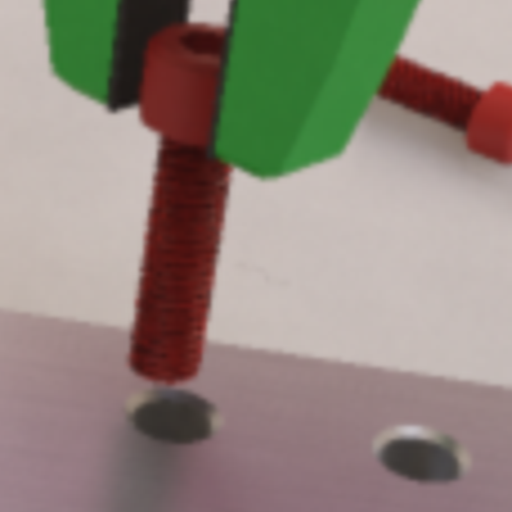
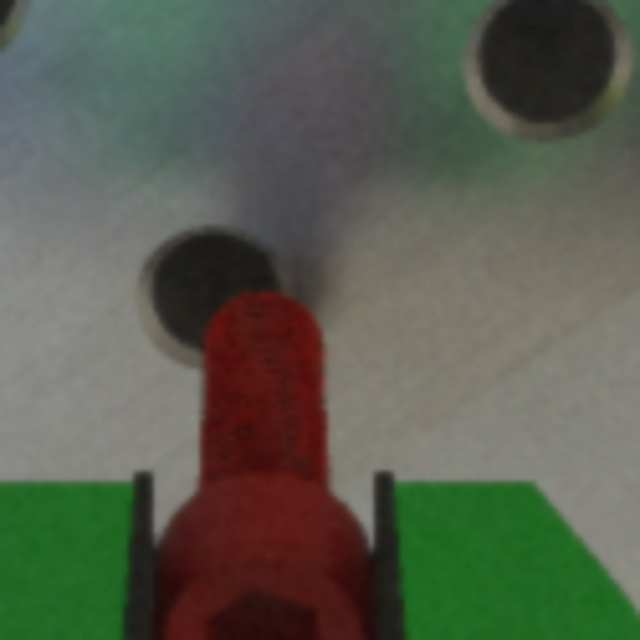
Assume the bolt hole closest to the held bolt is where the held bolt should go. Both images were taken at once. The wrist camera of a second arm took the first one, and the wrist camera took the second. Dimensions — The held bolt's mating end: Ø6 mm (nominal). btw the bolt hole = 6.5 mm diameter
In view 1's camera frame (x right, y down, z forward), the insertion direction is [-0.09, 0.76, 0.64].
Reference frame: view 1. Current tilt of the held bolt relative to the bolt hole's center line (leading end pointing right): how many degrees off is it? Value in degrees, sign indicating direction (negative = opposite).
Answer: 1

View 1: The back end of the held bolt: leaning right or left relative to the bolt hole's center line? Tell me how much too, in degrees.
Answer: left, 1°

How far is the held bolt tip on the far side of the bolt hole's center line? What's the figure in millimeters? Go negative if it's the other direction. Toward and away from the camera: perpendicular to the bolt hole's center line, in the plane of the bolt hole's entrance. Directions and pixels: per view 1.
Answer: 2

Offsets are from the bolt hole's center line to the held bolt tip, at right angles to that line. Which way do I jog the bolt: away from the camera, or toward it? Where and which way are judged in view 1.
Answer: toward

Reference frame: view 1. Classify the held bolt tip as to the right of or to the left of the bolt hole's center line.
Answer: left

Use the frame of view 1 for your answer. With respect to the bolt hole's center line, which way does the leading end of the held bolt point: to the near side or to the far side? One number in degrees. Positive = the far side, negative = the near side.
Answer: -3

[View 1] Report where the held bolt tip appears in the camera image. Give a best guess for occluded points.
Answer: (163, 367)

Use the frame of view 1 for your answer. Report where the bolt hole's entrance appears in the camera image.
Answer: (173, 415)

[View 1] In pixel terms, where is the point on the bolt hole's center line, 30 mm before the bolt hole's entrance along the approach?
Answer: (235, 60)

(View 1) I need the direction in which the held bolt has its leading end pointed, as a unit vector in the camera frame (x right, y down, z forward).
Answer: [-0.08, 0.80, 0.60]

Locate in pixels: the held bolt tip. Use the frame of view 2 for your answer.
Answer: (263, 343)

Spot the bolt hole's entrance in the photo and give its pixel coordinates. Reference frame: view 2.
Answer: (215, 300)

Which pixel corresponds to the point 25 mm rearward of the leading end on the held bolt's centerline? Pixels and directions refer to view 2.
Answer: (263, 622)

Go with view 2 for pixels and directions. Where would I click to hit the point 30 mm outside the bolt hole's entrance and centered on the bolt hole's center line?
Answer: (169, 608)

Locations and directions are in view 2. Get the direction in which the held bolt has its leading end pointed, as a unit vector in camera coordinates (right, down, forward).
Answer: [0.00, -0.55, 0.83]

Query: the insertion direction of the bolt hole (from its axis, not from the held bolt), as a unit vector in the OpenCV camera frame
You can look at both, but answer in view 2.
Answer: [0.05, -0.52, 0.85]

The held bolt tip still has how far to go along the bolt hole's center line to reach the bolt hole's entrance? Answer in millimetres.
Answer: 3 mm

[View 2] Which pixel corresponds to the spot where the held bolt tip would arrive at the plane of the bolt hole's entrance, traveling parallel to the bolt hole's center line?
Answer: (266, 318)

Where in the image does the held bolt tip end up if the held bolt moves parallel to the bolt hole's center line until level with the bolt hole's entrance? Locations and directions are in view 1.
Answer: (158, 397)
